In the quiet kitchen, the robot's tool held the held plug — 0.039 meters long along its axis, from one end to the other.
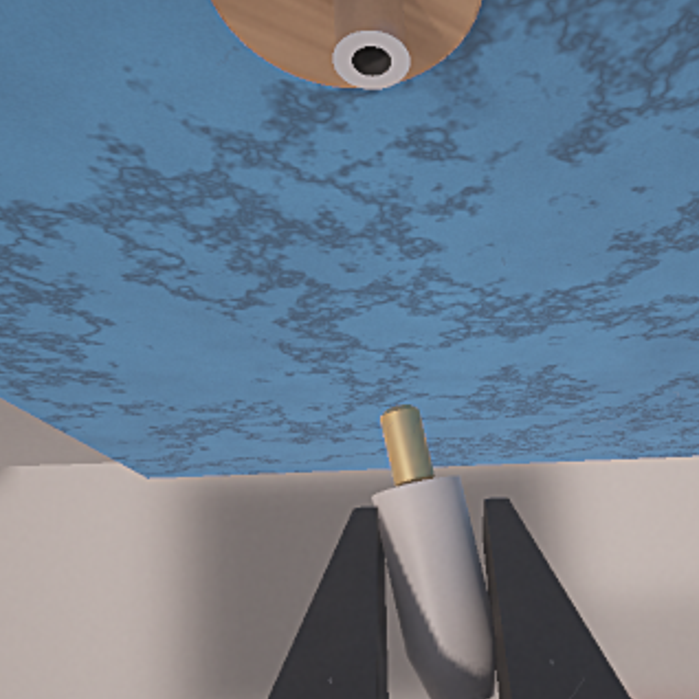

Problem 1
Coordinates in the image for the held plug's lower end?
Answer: (398, 408)
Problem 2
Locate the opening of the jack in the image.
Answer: (371, 61)
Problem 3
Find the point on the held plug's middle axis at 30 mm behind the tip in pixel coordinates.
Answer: (448, 629)
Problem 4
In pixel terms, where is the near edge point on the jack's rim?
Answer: (370, 45)
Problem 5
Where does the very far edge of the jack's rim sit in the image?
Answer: (372, 76)
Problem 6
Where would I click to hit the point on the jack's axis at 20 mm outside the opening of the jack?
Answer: (378, 186)
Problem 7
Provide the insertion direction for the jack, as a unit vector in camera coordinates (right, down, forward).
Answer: [-0.07, -0.98, 0.18]
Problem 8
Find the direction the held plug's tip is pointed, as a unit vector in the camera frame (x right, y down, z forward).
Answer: [-0.23, -0.96, 0.14]
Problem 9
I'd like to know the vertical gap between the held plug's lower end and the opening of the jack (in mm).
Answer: 51.7 mm
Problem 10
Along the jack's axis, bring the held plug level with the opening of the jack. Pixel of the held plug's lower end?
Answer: (379, 74)
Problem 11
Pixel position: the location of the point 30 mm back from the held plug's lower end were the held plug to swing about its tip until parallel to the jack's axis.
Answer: (411, 635)
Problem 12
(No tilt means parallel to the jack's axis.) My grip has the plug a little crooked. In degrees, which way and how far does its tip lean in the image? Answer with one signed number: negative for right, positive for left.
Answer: 9°
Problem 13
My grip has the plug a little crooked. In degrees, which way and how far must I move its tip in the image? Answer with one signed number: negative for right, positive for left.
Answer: -9°
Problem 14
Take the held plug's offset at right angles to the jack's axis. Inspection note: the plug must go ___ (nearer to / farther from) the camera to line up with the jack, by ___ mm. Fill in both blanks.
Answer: Nearer to, 2.6 mm
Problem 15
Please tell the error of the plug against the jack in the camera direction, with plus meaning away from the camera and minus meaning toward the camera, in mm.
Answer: +2.6 mm
